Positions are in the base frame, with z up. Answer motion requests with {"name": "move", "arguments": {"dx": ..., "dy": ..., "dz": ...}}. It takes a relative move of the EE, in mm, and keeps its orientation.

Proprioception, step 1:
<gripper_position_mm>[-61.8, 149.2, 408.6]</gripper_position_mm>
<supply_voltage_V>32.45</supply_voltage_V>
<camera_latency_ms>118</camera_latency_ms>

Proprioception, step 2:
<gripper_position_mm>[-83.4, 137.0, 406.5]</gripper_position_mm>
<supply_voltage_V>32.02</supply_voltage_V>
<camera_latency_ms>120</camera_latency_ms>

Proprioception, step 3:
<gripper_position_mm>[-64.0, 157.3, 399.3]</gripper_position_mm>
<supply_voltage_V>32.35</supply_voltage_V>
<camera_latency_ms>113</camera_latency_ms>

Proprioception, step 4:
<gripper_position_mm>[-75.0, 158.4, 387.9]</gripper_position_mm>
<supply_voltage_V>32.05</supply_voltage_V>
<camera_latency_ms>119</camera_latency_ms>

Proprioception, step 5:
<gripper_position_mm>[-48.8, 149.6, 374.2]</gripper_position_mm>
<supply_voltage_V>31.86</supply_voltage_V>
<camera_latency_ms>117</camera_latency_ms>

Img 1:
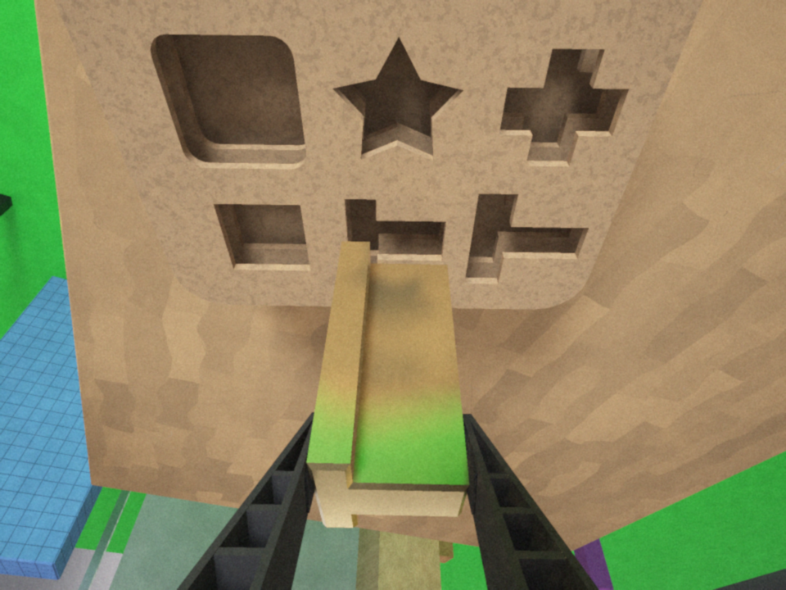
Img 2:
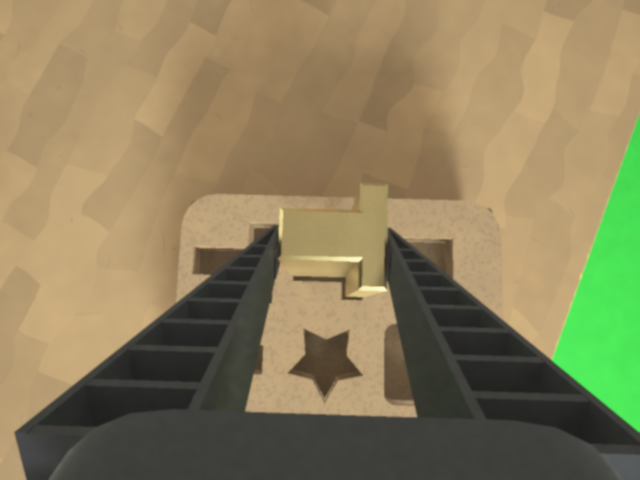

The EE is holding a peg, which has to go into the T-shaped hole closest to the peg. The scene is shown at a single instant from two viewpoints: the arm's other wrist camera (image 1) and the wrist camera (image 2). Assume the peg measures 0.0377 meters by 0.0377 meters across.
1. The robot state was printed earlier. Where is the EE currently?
[-48.8, 149.6, 374.2]
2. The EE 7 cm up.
{"name": "move", "arguments": {"dx": 0.0, "dy": 0.0, "dz": 70.0}}
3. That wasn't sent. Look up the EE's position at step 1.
[-61.8, 149.2, 408.6]
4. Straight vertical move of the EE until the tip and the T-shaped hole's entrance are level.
{"name": "move", "arguments": {"dx": 0.0, "dy": 0.0, "dz": -23.5}}
